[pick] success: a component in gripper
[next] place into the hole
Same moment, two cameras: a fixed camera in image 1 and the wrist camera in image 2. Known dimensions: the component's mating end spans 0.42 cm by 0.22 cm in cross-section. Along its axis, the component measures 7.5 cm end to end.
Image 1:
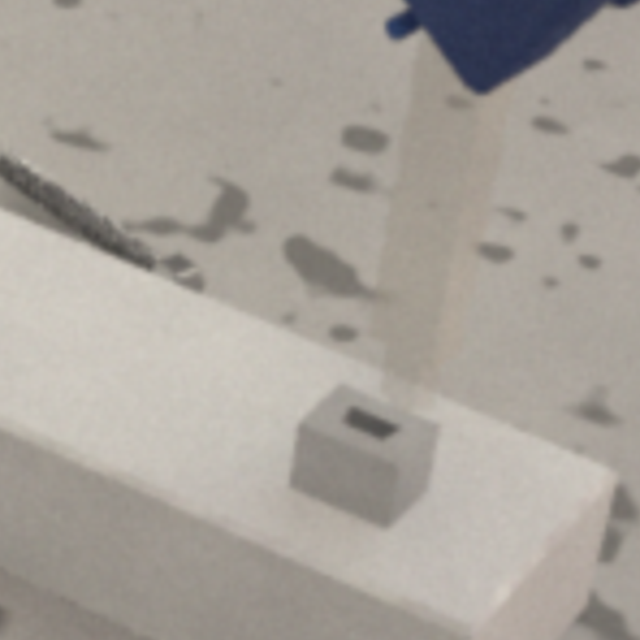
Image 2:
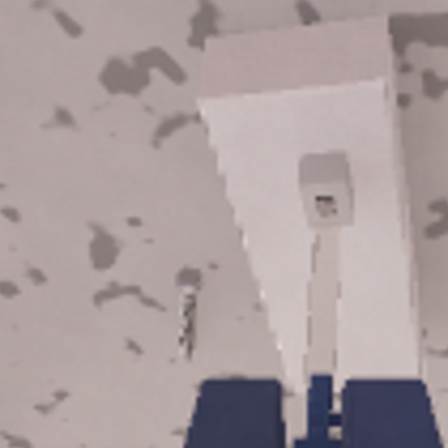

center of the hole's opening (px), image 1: [369, 424]
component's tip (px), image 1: [403, 399]
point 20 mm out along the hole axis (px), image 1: [406, 206]
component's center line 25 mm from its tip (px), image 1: [456, 118]
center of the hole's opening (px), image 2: [326, 205]
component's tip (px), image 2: [327, 211]
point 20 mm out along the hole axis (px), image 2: [322, 311]
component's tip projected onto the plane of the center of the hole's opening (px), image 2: [328, 191]
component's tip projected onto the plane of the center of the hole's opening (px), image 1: [396, 441]
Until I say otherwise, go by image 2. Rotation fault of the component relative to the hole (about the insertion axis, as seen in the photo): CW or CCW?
CW
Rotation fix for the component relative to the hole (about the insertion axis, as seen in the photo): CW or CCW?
CCW
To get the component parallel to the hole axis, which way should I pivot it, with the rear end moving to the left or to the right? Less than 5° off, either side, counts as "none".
none
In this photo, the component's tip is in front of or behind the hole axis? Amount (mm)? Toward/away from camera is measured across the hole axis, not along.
in front, 2.9 mm
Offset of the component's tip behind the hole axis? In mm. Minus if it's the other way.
-2.9
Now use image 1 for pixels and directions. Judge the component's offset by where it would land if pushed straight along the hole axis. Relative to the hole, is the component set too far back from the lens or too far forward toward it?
Too far forward toward the lens, 1.8 mm.
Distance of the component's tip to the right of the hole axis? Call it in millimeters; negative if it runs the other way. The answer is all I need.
2.3
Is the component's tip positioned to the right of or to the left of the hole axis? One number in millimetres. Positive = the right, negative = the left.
2.3
